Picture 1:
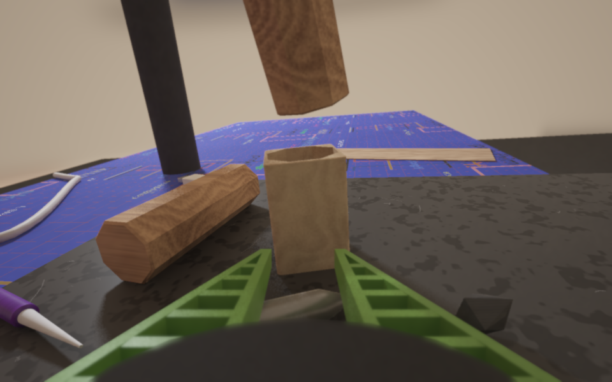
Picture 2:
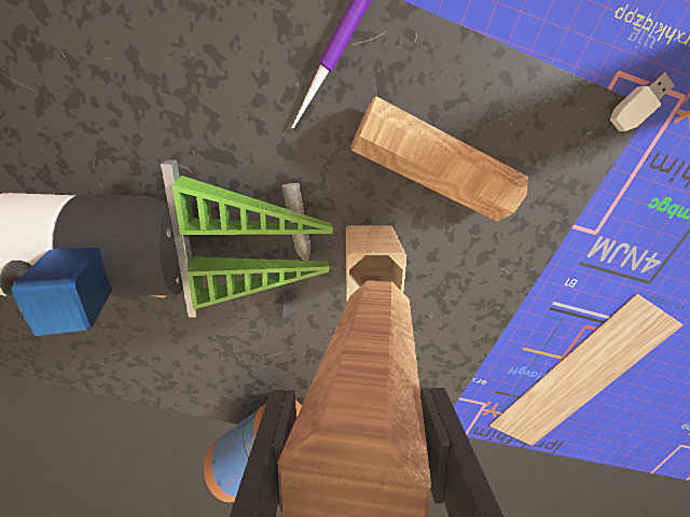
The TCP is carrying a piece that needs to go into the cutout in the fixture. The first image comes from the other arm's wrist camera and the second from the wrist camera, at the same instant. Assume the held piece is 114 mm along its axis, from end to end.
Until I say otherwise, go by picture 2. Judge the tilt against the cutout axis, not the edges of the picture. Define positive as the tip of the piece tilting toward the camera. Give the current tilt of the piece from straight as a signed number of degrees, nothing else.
-13

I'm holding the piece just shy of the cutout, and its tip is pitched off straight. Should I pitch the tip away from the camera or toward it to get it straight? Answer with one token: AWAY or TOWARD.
TOWARD

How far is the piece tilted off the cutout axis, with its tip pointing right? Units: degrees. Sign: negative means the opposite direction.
7

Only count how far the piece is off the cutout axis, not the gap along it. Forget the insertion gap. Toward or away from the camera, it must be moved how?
Toward the camera

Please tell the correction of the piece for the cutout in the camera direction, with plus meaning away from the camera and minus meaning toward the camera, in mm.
-6.4 mm

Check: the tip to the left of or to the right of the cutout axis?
left
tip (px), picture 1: (311, 103)
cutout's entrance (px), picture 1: (301, 153)
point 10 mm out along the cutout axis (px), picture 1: (299, 132)
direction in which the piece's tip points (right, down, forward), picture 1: [0.25, 0.84, 0.48]
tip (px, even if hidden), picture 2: (378, 308)
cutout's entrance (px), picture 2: (375, 279)
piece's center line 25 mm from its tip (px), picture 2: (376, 327)
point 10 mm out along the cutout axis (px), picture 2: (377, 287)
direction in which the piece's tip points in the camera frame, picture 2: [0.16, -0.22, 0.96]
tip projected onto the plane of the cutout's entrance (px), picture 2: (375, 288)
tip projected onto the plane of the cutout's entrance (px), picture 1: (314, 151)
